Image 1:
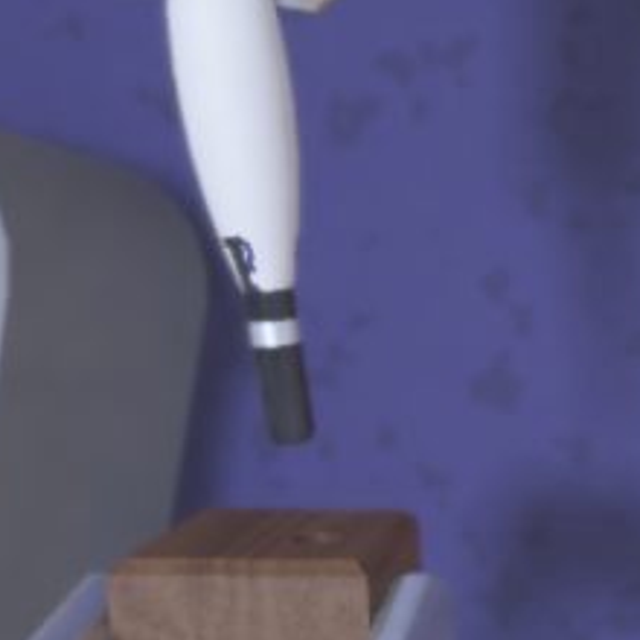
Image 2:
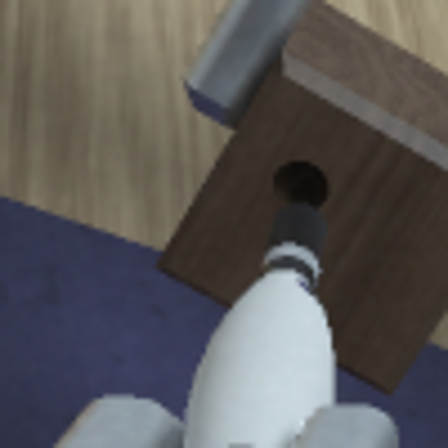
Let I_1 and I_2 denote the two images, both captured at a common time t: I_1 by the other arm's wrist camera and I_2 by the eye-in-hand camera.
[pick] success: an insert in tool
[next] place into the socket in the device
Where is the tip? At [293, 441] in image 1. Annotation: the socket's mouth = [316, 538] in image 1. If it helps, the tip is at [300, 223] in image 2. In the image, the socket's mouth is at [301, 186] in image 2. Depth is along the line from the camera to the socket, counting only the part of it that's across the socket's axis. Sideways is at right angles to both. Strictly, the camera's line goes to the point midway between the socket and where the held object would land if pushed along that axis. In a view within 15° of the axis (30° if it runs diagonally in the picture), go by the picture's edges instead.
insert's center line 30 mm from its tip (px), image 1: [239, 114]
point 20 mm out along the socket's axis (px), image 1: [303, 334]
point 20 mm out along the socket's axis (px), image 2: [255, 278]
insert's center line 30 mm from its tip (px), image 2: [265, 388]
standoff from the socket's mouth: 10 mm
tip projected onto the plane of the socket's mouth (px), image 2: [321, 180]
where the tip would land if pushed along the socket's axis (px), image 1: [299, 541]
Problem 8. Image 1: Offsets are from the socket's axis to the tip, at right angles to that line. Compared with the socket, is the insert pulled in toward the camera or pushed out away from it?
Pulled in
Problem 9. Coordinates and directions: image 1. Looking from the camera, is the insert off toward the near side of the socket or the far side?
Near side
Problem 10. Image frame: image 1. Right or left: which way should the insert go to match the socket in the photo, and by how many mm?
Right, 2 mm
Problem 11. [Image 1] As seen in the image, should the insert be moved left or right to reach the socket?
Right
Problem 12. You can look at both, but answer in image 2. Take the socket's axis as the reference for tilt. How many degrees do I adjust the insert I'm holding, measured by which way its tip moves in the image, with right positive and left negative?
5°
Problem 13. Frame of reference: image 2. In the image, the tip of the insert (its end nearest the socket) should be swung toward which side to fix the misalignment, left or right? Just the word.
right
